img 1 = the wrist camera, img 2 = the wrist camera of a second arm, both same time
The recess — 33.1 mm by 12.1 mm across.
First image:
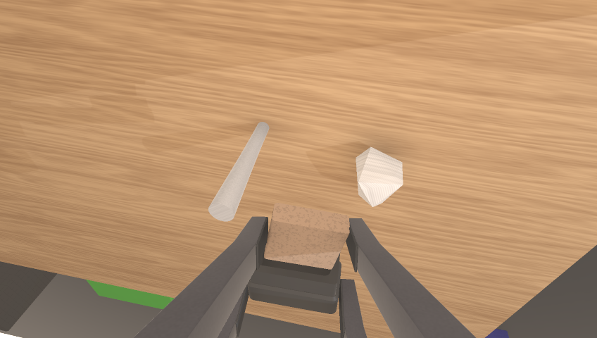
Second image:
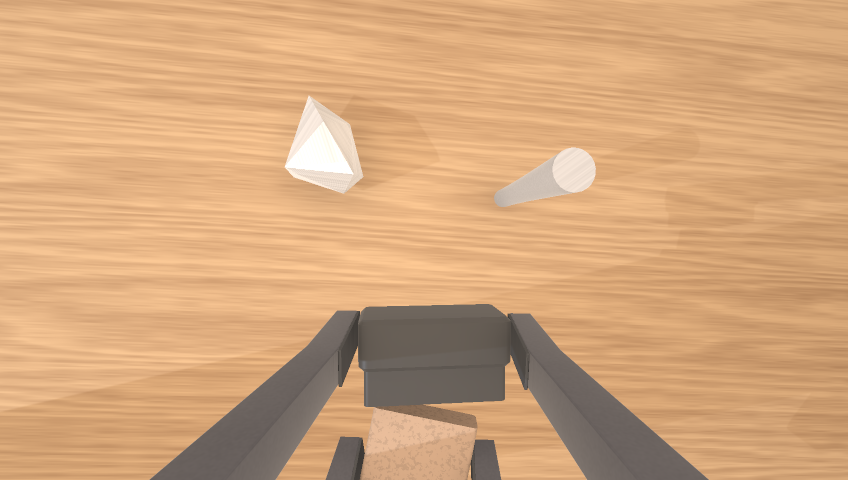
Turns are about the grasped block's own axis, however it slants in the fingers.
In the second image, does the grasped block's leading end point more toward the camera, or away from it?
toward
